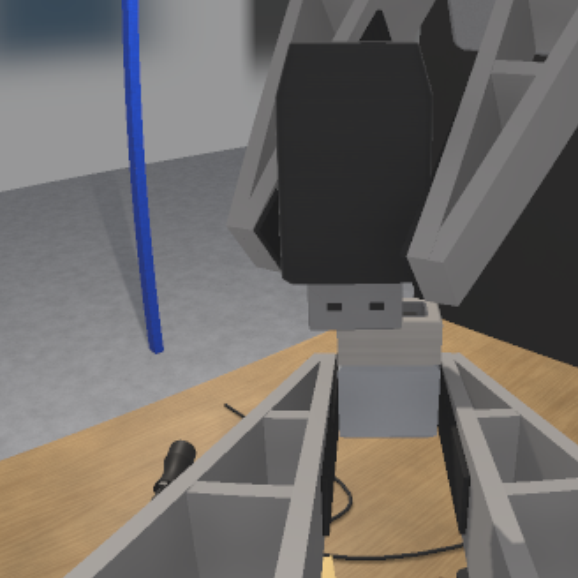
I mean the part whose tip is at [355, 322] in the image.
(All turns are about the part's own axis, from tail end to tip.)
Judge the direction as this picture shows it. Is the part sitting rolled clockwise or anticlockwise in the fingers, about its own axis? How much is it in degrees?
29 degrees anticlockwise
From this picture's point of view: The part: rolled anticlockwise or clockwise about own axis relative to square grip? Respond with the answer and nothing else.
anticlockwise
